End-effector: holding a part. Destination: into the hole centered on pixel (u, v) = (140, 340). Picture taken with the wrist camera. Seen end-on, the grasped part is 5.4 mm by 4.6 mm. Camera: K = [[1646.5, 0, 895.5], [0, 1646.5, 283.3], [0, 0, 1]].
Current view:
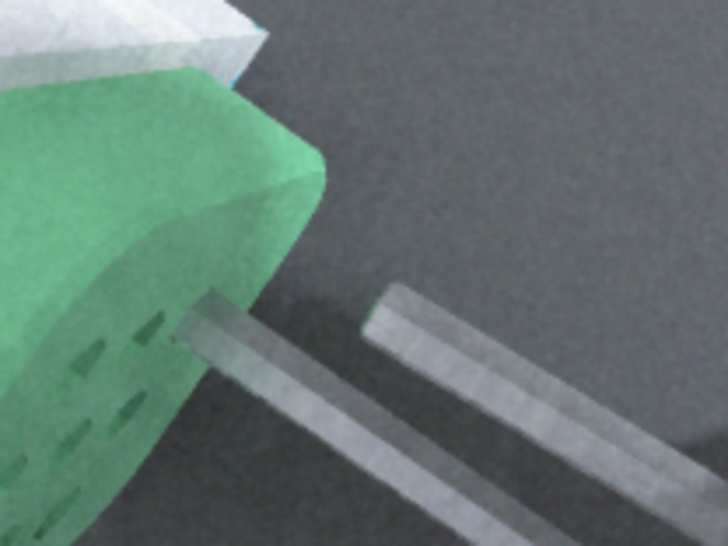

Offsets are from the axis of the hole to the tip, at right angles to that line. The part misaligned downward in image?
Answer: No
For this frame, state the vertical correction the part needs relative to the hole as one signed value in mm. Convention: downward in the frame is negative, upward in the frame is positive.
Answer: -12 mm
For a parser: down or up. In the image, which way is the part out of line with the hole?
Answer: up
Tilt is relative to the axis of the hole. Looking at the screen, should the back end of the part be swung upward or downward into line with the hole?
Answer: downward
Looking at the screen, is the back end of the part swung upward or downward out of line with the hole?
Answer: upward
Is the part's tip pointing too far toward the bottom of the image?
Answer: Yes
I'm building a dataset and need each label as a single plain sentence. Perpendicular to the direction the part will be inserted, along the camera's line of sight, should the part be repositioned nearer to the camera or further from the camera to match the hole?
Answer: It should be repositioned further from the camera.
